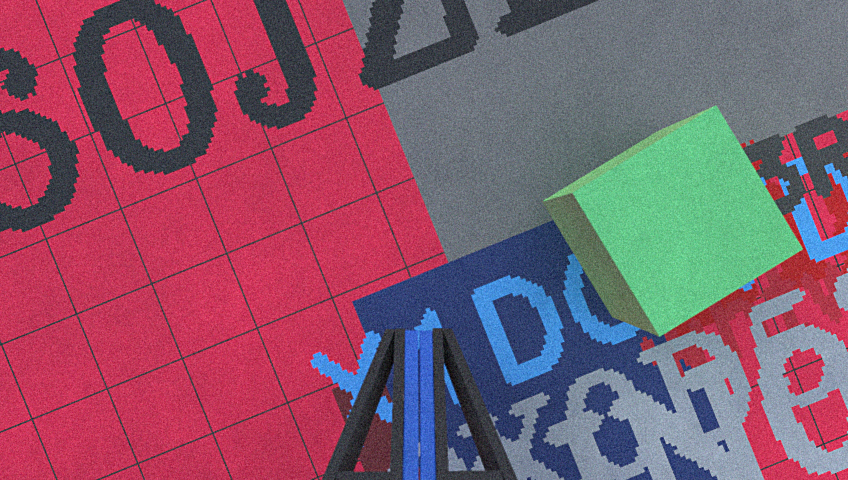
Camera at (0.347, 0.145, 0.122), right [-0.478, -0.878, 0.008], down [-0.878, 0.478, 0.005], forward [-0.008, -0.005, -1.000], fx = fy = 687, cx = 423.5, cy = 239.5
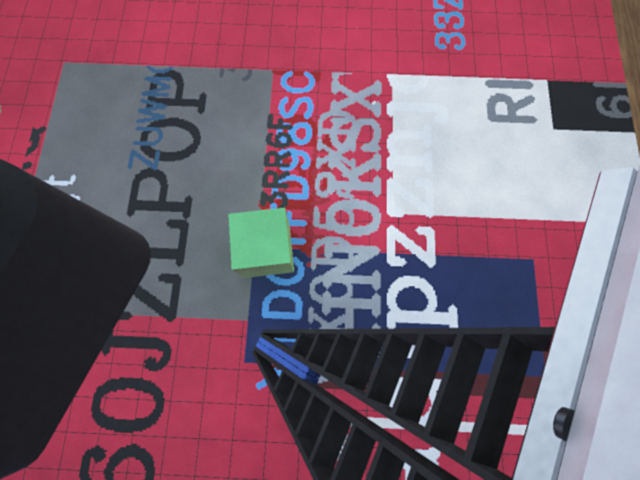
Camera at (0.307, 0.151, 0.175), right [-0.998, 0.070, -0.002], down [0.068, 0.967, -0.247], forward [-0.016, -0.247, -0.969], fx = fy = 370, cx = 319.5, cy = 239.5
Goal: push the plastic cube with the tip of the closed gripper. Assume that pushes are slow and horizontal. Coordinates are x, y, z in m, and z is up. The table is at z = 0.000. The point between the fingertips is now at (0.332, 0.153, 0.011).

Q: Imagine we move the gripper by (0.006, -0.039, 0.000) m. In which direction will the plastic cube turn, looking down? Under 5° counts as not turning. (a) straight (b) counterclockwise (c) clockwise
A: c

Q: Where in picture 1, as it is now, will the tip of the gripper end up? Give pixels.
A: (608, 197)

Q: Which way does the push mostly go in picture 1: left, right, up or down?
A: right

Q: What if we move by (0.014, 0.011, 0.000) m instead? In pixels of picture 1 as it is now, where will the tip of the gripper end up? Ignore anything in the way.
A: (320, 300)

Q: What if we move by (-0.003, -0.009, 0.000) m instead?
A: (475, 333)
